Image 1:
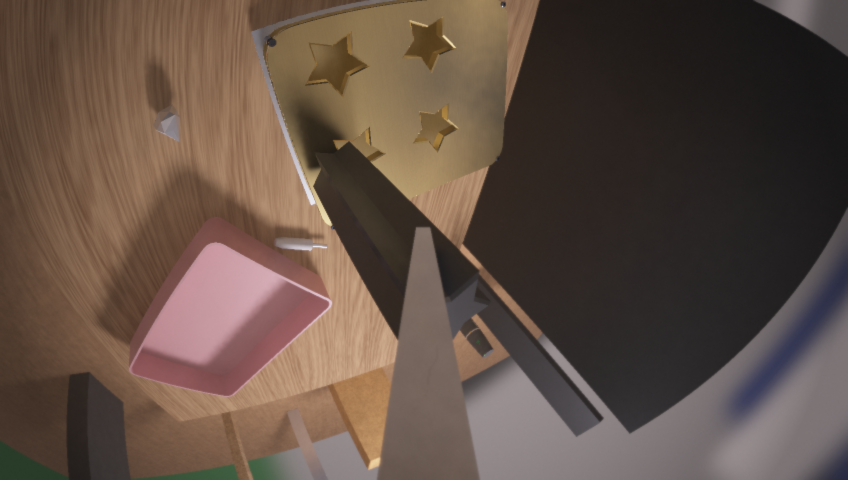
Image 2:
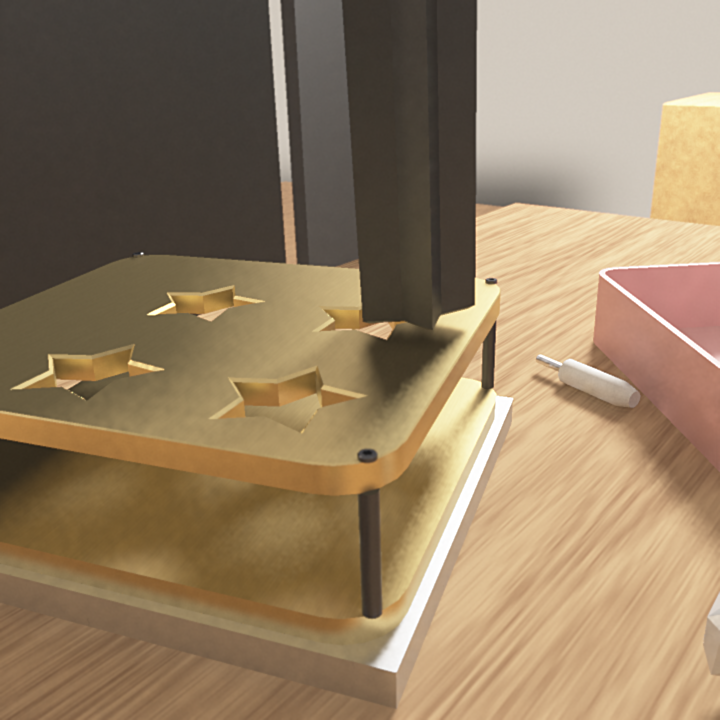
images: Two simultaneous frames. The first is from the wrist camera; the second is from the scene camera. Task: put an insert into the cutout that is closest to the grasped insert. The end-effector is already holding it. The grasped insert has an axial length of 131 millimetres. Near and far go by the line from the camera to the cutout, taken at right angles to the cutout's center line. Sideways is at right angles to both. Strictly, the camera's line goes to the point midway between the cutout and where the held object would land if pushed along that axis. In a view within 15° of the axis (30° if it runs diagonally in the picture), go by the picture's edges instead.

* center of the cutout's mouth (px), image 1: (357, 155)
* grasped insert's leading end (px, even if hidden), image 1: (336, 167)
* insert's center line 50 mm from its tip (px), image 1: (363, 203)
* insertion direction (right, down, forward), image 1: [-0.50, -0.61, 0.62]
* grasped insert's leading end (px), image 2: (414, 310)
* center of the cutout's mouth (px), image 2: (367, 317)
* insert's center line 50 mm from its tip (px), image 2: (409, 151)
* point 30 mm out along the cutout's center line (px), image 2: (365, 227)
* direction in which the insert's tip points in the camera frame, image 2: [0.06, 0.89, 0.45]
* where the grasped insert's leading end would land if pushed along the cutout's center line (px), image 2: (414, 321)
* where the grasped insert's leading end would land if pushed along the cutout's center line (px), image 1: (335, 165)

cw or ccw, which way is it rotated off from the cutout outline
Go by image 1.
cw

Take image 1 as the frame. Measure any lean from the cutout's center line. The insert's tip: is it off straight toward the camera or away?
Away, by 4°.

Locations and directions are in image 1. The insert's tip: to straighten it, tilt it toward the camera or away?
Toward, by 4°.

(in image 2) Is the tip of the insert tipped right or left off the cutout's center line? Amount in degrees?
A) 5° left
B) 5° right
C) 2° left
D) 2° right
D

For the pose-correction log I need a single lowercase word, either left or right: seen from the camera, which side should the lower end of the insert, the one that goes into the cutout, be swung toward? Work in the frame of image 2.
left
